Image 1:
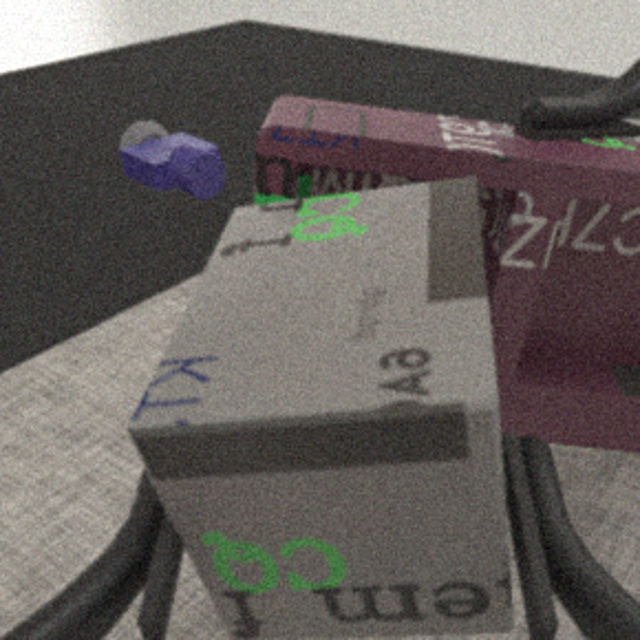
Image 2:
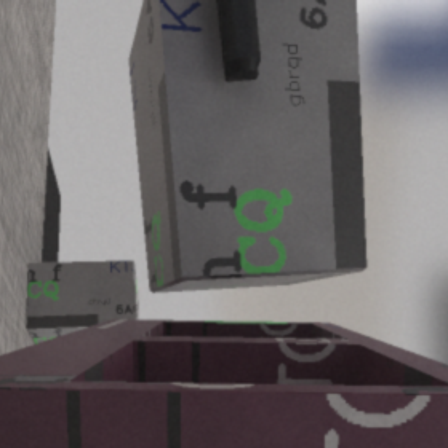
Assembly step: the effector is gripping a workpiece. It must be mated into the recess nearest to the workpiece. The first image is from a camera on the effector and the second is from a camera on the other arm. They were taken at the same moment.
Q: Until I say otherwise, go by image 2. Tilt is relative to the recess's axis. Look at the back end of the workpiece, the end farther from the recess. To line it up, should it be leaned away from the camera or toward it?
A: Toward it

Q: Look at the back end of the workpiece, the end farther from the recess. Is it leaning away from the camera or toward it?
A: Away

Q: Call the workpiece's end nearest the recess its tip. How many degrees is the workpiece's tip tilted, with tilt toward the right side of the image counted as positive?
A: 5°

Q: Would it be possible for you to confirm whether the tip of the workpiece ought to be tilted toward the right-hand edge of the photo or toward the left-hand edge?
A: It ought to be tilted toward the left-hand edge.

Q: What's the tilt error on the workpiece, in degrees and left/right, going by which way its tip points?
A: 5° right

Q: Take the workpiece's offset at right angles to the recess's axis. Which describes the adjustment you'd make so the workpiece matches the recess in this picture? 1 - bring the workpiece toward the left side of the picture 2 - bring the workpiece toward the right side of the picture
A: 1

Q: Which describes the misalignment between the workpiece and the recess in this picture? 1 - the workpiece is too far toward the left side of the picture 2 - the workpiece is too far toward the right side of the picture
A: 2

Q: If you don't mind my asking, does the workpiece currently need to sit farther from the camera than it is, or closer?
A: closer
